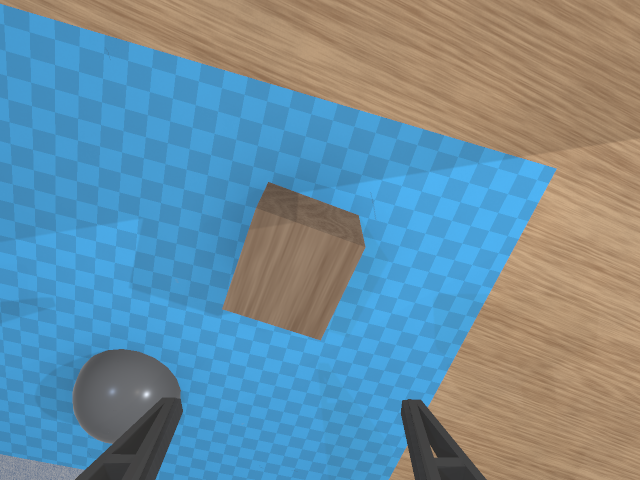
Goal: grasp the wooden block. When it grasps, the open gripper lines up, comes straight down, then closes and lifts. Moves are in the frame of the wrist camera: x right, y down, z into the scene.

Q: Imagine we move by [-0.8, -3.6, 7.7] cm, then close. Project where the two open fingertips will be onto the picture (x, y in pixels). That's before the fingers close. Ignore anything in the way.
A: [221, 268] and [353, 268]

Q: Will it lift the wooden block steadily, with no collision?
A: Yes
